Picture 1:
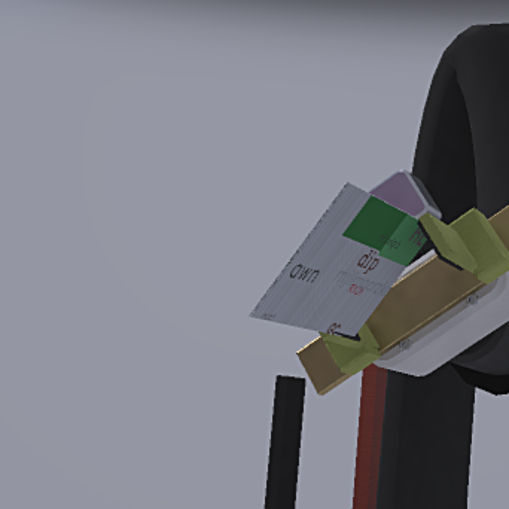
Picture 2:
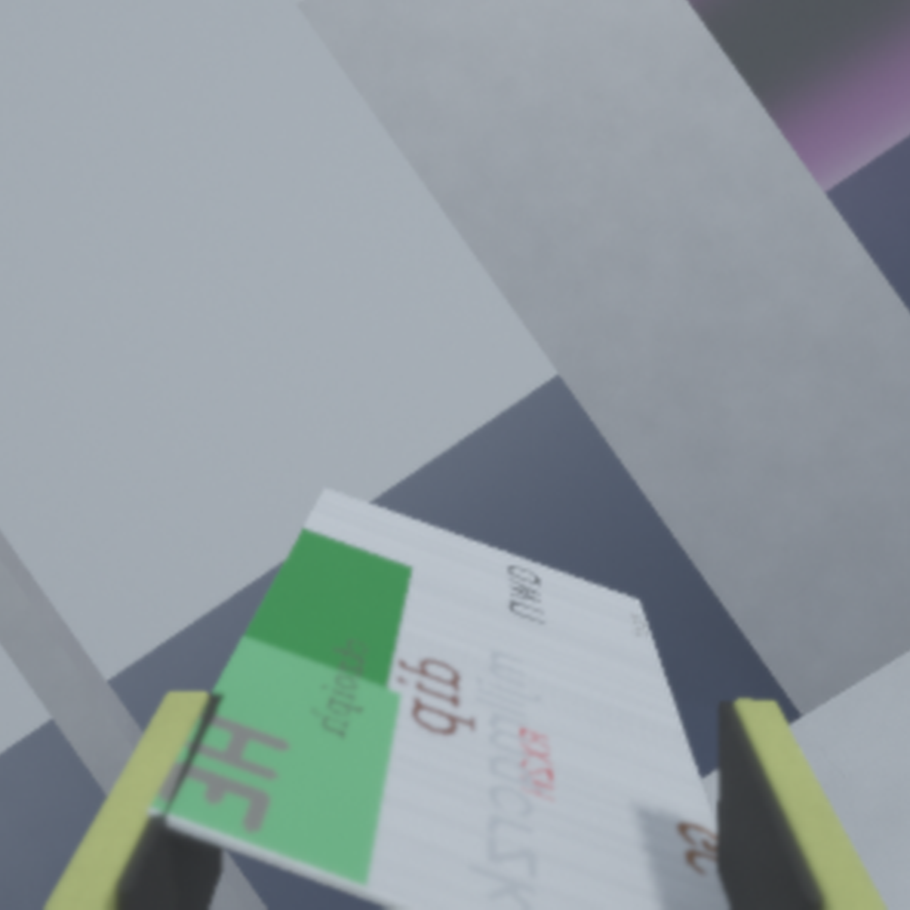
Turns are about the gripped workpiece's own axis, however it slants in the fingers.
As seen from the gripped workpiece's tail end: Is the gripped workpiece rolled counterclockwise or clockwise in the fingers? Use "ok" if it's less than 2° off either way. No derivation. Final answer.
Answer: clockwise

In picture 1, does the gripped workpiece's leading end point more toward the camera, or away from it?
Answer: toward
